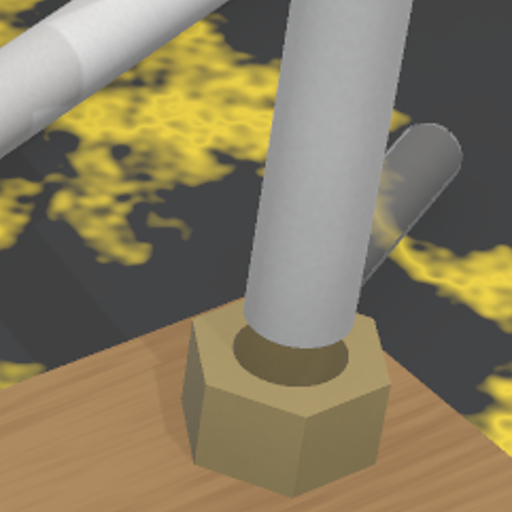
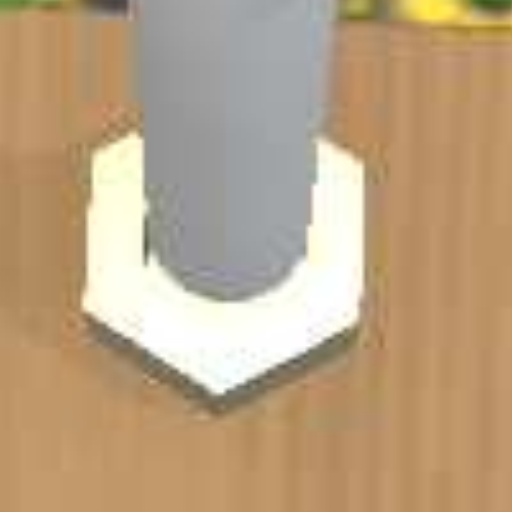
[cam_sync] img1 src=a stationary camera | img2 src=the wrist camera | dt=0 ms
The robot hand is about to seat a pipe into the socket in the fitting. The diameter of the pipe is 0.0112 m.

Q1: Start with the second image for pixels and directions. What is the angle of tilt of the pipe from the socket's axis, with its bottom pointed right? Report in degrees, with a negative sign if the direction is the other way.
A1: 0
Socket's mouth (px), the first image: (290, 351)
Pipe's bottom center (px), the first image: (298, 314)
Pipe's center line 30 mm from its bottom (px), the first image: (341, 62)
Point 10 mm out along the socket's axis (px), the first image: (303, 271)
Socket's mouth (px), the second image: (225, 237)
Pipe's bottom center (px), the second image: (229, 222)
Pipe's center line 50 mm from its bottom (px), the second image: (231, 38)
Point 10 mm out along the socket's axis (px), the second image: (224, 206)
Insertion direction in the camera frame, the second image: [-0.02, 0.30, 0.95]
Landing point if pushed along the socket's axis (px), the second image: (229, 237)
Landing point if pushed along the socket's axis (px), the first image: (292, 352)
